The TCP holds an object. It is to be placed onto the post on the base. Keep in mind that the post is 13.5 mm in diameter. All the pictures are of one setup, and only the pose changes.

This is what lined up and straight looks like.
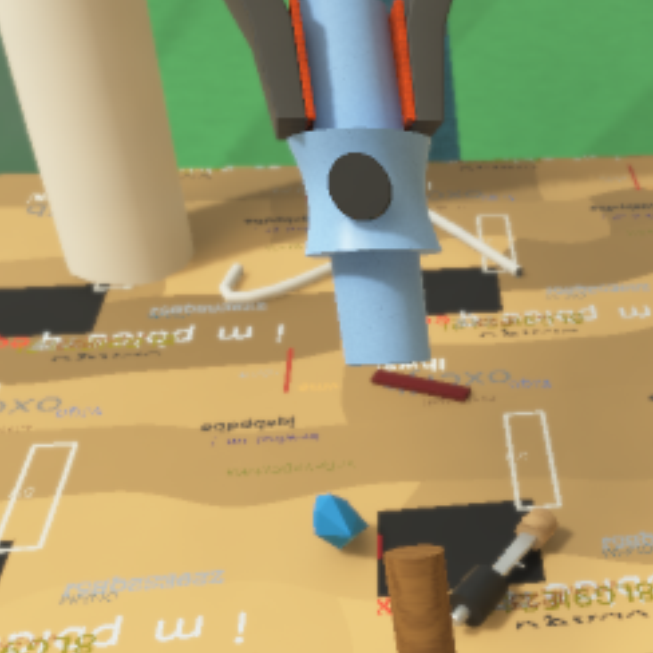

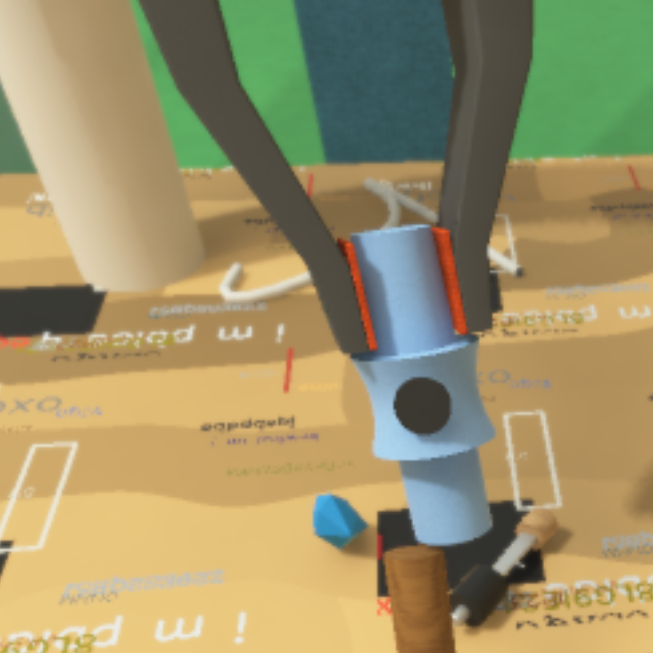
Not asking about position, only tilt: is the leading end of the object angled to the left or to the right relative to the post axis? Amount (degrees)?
5 deg right

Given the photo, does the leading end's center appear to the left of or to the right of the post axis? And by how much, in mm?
9.7 mm right

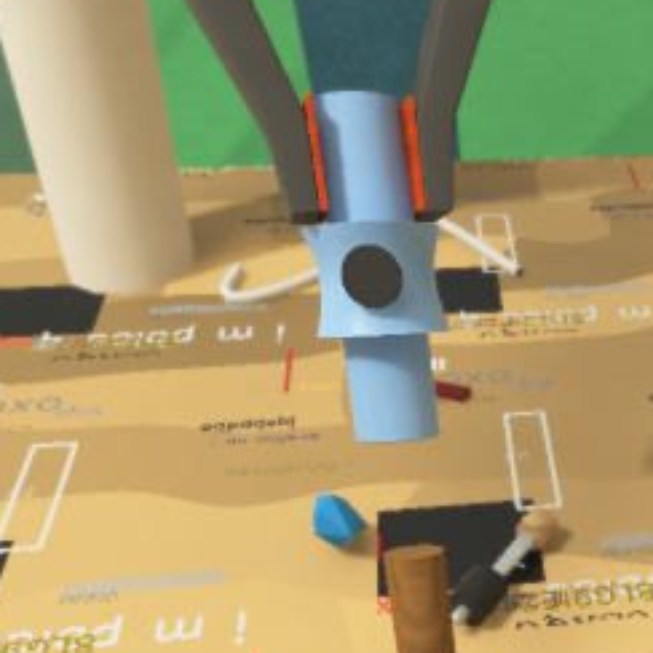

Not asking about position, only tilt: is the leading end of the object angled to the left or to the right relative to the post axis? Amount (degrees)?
0 deg

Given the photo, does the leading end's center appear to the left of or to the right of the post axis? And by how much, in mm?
0.0 mm

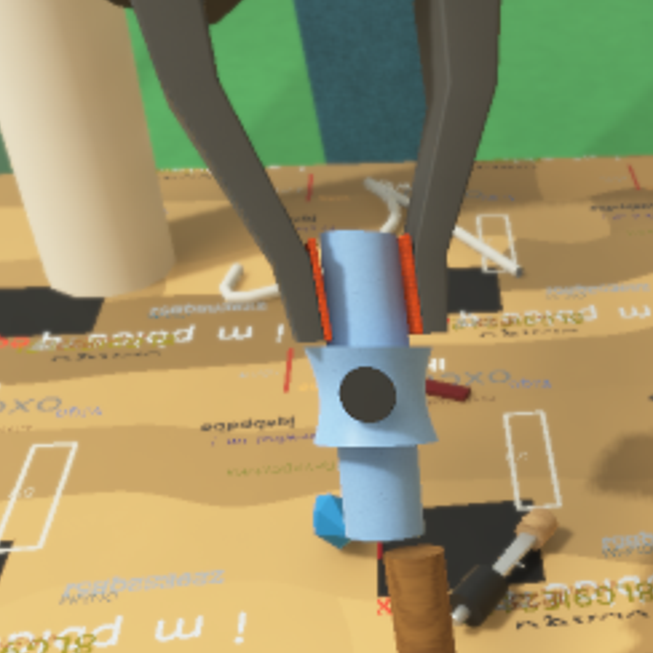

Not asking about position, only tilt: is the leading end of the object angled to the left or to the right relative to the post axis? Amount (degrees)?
3 deg left

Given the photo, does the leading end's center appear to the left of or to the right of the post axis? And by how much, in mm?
5.7 mm left
